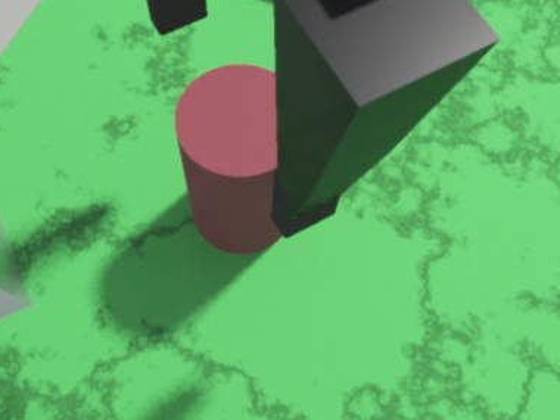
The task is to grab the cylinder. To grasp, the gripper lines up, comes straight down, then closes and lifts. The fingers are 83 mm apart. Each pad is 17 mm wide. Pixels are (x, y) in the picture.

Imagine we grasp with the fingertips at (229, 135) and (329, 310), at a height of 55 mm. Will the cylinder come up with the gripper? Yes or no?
No
